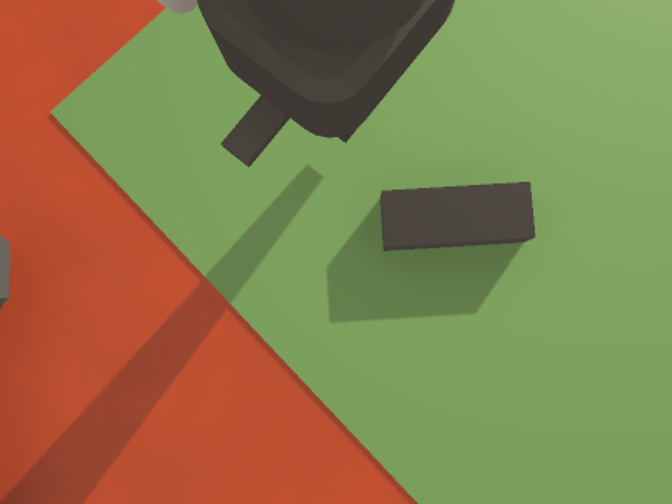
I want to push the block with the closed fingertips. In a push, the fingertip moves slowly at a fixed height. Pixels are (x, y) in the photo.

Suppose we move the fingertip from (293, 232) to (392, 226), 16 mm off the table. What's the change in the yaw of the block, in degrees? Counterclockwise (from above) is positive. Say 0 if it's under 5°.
0
